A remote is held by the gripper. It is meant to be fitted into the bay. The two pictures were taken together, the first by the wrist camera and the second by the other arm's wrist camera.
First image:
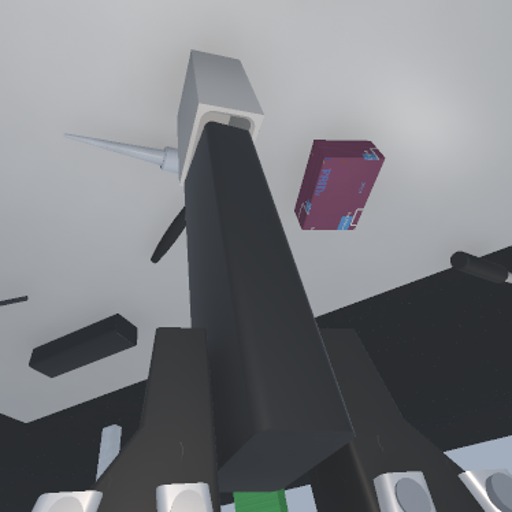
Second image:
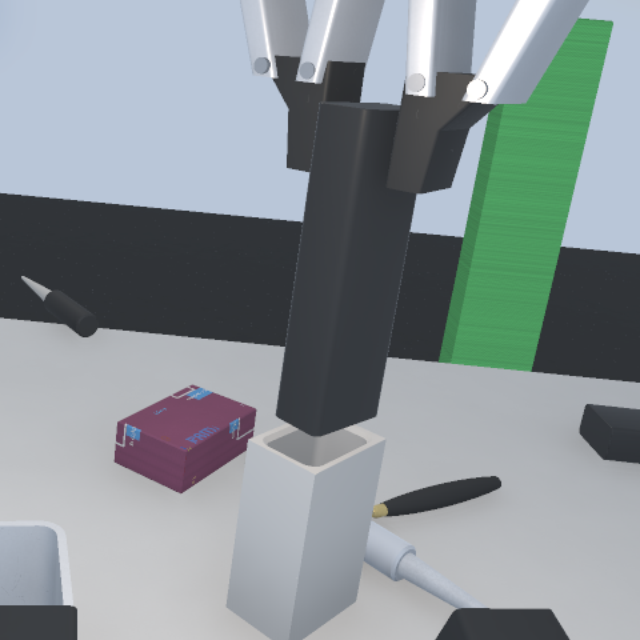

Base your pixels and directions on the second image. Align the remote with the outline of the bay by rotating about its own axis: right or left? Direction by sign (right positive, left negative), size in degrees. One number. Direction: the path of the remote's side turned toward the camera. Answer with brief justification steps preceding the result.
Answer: Across its tip, its midline runs from (305, 404) to (349, 426)
Matched to the bay, that would run from (303, 404) to (350, 426)
So it's rolled about 5° left
Answer: 5
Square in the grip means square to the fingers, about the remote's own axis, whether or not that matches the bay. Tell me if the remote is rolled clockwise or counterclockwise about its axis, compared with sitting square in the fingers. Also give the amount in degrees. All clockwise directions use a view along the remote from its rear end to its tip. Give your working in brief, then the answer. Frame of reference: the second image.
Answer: Across its tip, its midline runs from (305, 404) to (349, 426)
Square in the fingers, that would run from (302, 405) to (352, 425)
So it's rolled about 10° clockwise
Answer: clockwise, 10 deg
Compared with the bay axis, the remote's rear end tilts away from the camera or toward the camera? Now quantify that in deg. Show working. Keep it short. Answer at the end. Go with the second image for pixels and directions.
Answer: If it were straight, the remote would be seen about 66° from end-on
It's seen about 66° from end-on
Its rear end leans 66 - 66 = 0°
Answer: 0 deg
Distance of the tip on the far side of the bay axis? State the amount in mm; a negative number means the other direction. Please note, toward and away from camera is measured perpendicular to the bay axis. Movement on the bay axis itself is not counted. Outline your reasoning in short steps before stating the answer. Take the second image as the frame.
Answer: The second image: tip at (326, 415), bay at (318, 439)
The first image: tip at (215, 160), bay at (219, 152)
Let g be the gap along the axis, d the offset away from the second image's camera, and s the offset to the right in the second image
s ≈ 1.3 mm
In the second image it looks 7.5 mm out along the axis: 0.9 g + 0.44 d = 7.5
In the first image it looks 2.6 mm out along the axis: 0.55 g + 0.83 d + 0.11 s = 2.6
Solving: g = 10.2 mm, d = -3.8 mm
Answer: -3.8
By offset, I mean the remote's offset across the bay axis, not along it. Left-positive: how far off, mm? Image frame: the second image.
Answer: -1.3 mm
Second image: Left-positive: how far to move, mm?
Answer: 1.3 mm
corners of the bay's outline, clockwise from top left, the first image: (205, 112), (253, 121), (231, 186), (188, 180)
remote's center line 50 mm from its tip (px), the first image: (234, 266)
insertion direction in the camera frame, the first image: [-0.07, -0.61, 0.79]
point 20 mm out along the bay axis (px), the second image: (327, 380)
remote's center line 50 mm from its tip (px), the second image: (352, 257)
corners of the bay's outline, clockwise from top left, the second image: (263, 440), (323, 415), (371, 437), (312, 466)
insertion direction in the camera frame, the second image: [-0.08, 0.95, 0.29]
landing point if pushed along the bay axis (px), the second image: (321, 445)
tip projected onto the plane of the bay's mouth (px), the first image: (213, 145)
